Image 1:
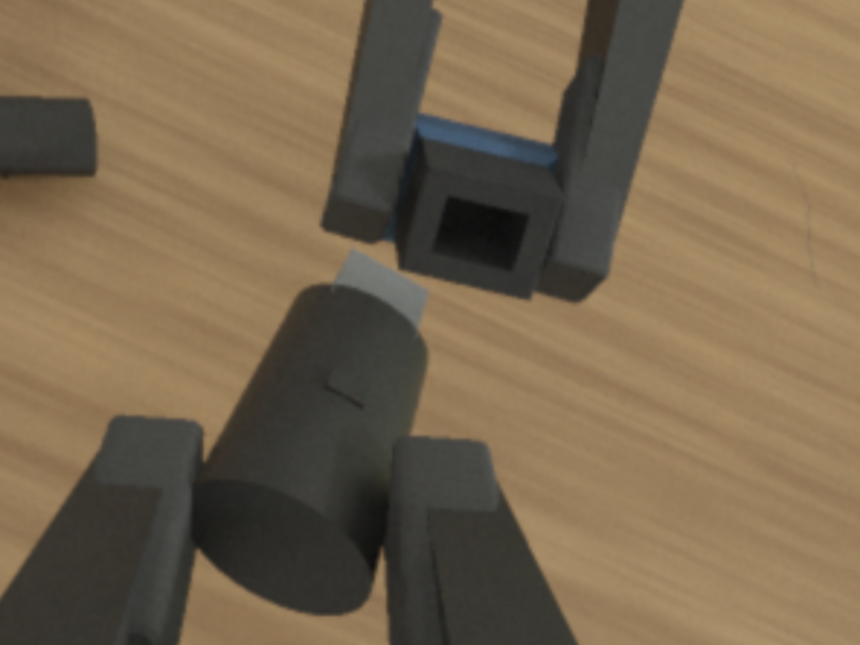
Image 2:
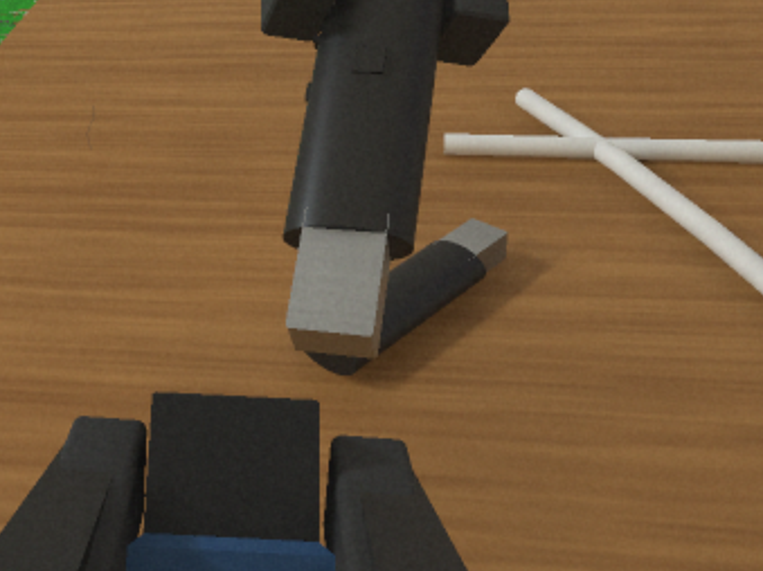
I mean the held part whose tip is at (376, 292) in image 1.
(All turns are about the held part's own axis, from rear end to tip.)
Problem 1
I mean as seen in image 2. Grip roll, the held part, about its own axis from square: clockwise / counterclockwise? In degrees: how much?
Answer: 24° counterclockwise
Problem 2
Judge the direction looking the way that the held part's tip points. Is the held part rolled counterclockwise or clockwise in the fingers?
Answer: clockwise
